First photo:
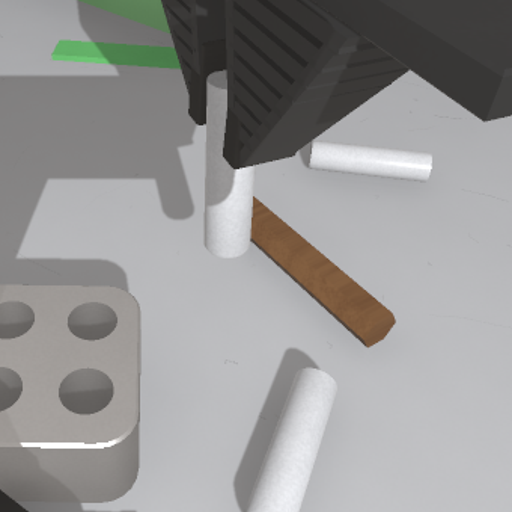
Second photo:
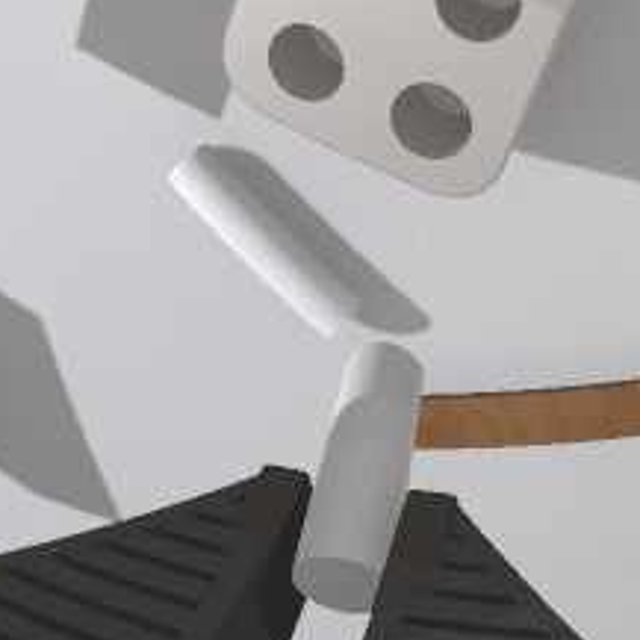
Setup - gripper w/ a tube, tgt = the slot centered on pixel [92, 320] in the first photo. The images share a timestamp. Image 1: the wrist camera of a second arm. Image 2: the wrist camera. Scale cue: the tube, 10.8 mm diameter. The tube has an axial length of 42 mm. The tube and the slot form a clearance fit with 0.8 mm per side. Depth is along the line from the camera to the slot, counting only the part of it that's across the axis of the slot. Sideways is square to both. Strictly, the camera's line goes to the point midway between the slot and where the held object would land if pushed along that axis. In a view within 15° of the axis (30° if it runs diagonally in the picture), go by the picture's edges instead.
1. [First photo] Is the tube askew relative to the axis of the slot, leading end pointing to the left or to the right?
Right
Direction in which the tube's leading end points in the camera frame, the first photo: [0.05, 0.82, 0.57]
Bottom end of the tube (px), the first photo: [226, 245]
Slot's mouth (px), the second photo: [430, 121]
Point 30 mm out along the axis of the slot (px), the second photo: [375, 215]
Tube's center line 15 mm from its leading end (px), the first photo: [229, 191]
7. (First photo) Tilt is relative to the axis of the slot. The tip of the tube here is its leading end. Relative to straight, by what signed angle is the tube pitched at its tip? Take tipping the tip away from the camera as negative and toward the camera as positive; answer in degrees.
+5.9°
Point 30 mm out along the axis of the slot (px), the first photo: [86, 229]
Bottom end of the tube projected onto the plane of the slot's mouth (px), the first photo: [220, 299]
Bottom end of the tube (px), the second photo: [386, 367]
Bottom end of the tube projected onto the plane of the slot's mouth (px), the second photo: [414, 300]
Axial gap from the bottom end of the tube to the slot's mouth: 18.6 mm
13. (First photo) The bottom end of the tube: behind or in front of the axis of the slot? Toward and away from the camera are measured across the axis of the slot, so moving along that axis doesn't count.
Behind
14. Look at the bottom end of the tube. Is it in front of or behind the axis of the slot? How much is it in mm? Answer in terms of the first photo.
8.4 mm behind
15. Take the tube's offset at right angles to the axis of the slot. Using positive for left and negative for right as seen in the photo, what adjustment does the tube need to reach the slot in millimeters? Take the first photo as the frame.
+31.9 mm
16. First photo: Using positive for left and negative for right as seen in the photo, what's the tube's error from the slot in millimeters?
-31.9 mm
